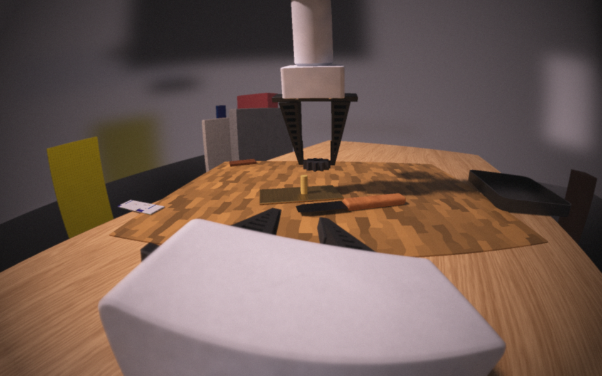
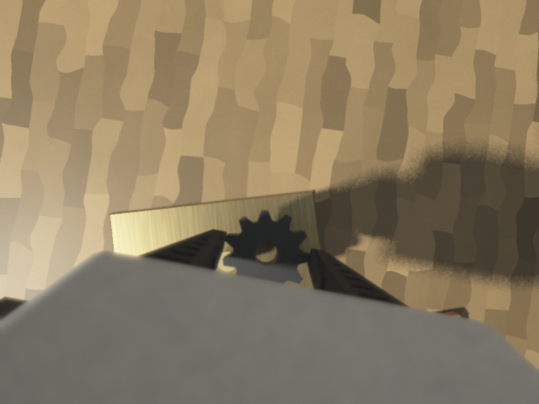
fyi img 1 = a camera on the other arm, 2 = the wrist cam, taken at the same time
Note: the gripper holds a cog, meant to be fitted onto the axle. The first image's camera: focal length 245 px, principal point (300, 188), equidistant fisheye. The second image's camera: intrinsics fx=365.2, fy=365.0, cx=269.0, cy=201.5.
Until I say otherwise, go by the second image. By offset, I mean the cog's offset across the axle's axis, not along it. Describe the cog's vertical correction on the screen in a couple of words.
Move it down
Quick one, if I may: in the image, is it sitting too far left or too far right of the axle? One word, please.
right
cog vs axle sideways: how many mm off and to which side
15.6 mm, right
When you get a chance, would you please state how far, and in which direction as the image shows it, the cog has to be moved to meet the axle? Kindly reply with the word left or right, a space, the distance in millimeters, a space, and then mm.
left 15.6 mm
